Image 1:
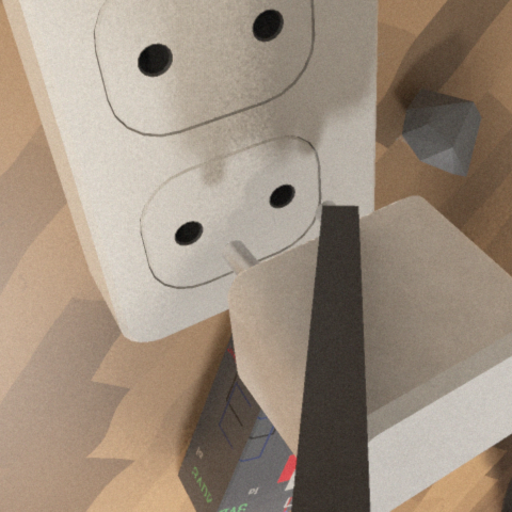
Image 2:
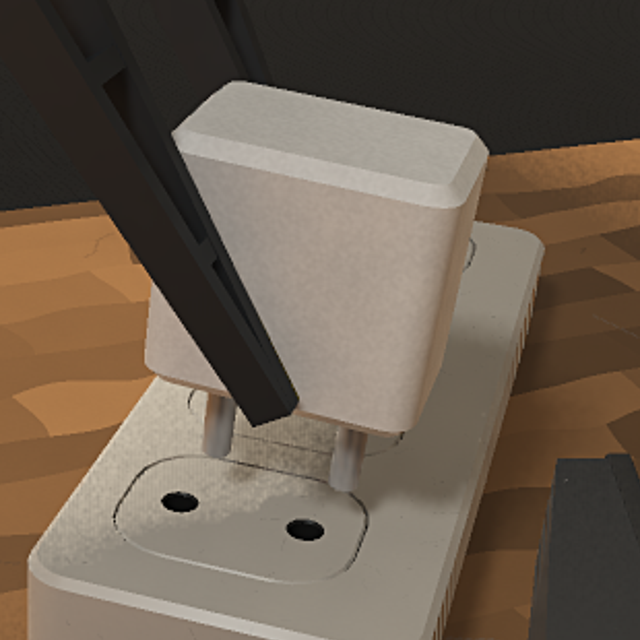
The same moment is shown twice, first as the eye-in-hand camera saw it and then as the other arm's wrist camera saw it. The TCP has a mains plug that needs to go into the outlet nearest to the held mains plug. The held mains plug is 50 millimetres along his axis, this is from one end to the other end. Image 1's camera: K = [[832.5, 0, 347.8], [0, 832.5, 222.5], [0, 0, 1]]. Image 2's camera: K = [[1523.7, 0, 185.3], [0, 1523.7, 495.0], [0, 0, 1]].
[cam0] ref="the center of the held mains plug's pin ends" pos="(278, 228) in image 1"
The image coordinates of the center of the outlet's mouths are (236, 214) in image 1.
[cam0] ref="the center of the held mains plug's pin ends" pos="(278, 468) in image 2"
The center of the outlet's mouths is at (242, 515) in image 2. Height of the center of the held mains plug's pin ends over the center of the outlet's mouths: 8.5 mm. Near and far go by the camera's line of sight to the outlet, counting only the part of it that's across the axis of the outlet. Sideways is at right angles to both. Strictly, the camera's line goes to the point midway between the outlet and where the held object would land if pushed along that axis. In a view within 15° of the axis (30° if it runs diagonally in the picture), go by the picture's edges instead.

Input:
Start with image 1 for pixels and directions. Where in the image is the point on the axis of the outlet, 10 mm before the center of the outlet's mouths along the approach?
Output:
(261, 247)

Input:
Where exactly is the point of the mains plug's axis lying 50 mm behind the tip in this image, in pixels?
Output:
(457, 428)

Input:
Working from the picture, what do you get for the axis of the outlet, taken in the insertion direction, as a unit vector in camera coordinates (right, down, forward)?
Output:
[-0.52, -0.58, 0.62]

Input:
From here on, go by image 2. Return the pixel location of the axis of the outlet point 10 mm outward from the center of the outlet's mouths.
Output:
(247, 457)

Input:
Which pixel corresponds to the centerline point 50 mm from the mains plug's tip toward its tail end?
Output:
(333, 132)

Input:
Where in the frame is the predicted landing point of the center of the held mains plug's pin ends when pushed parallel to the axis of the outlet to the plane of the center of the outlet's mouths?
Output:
(273, 517)

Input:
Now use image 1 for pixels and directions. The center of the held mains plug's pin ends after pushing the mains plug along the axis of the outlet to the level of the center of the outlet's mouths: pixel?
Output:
(257, 201)

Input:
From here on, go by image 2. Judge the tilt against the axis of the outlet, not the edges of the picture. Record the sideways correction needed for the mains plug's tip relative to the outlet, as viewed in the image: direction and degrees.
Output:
Right, 2.6°

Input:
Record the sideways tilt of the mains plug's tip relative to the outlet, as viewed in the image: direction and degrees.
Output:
Left, 2.6°

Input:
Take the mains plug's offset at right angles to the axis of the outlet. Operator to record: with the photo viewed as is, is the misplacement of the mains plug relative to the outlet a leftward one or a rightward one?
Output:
Rightward

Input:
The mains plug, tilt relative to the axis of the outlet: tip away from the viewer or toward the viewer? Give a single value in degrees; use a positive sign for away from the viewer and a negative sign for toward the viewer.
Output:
0.3
